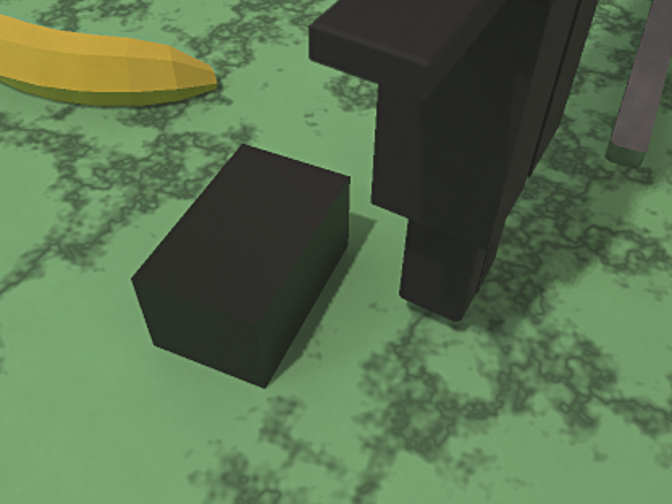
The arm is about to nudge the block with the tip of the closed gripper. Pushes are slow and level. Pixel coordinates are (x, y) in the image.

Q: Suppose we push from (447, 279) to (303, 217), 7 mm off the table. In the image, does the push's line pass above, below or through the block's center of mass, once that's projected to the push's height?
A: Above it

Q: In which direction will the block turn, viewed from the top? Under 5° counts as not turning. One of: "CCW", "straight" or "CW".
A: CCW
